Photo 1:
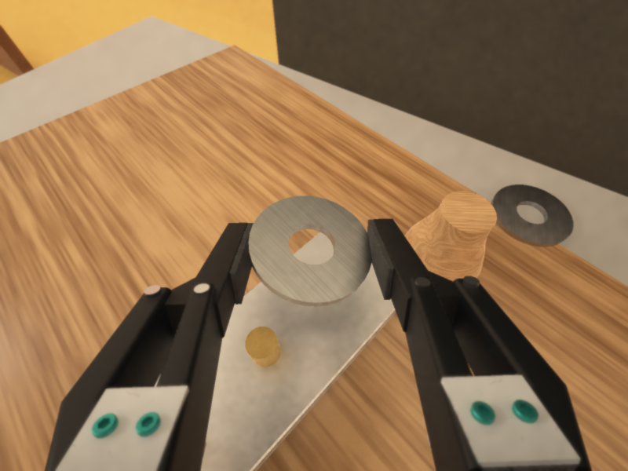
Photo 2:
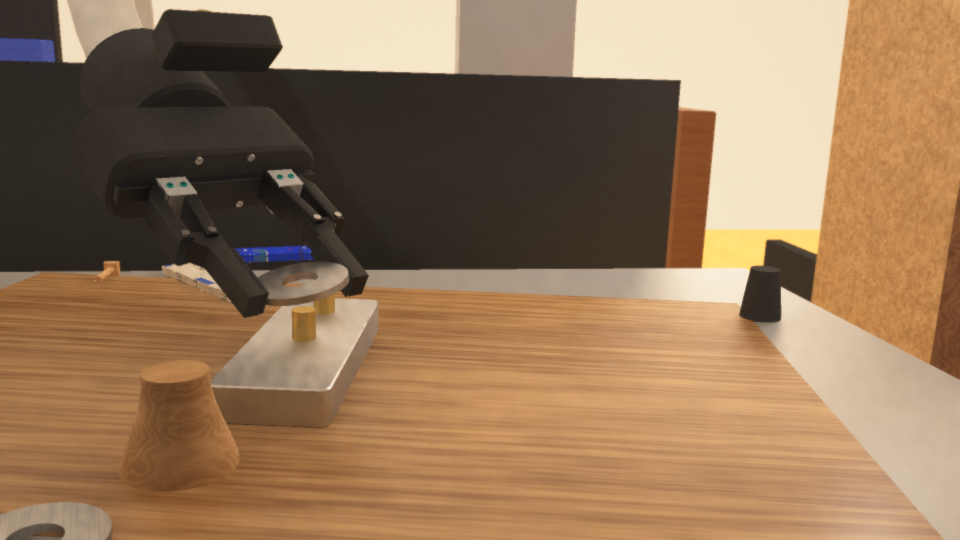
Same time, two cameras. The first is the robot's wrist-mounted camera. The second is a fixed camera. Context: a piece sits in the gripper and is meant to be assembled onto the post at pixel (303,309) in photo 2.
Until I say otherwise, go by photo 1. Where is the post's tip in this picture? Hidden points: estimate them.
[261, 342]
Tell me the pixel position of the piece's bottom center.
[310, 248]
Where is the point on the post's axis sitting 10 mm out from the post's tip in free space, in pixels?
[257, 335]
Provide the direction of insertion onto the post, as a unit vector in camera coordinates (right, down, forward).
[0.01, 0.55, 0.83]
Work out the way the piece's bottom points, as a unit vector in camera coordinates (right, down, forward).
[-0.17, 0.55, 0.82]
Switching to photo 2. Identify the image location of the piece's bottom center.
[300, 286]
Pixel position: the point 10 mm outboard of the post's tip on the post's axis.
[303, 293]
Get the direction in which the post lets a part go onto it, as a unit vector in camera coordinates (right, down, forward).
[-0.03, 0.97, 0.23]
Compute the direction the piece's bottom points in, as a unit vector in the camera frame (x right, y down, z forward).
[0.10, 0.93, 0.36]
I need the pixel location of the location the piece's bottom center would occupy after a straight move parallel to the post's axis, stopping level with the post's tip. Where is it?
[301, 330]
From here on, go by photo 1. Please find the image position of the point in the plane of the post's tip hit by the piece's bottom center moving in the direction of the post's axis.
[311, 273]
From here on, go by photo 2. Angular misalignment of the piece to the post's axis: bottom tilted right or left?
right
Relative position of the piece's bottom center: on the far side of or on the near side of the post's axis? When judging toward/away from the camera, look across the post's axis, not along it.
near side
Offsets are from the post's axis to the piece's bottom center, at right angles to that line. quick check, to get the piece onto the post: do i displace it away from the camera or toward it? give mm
away from the camera, 41.1 mm
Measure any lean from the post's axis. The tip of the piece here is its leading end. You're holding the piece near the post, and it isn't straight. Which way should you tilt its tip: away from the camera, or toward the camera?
toward
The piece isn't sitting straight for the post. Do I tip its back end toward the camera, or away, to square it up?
Away
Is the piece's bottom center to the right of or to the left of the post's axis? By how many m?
0.0017 m left
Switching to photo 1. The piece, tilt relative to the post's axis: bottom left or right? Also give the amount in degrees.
10 deg left
